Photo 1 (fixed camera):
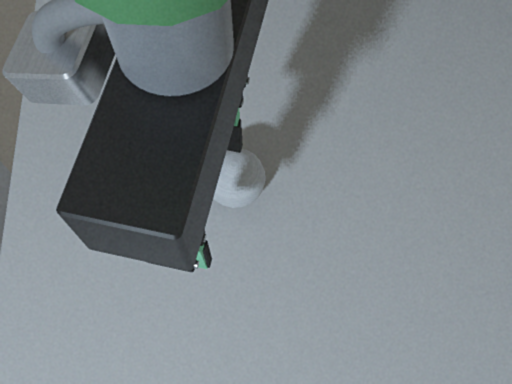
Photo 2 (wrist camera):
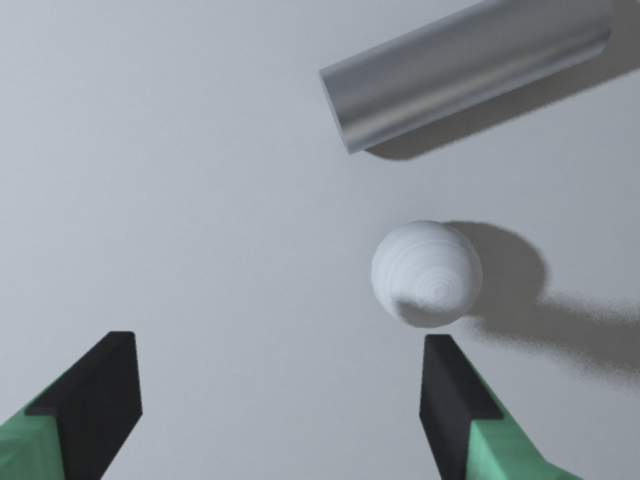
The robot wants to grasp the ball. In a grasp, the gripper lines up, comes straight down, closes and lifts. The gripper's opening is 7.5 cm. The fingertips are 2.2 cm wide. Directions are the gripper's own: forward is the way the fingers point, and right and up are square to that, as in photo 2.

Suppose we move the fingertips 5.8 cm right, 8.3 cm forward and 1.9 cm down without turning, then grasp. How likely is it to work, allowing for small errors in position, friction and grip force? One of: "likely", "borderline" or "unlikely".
borderline

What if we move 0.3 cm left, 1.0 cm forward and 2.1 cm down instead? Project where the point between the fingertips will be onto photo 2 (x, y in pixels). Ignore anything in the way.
[275, 419]

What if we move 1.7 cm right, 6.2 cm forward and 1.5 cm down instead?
[336, 328]

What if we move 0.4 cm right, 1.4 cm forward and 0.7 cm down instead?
[299, 370]

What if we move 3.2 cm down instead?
[281, 475]

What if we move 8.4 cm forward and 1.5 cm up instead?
[297, 244]

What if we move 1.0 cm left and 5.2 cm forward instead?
[268, 302]
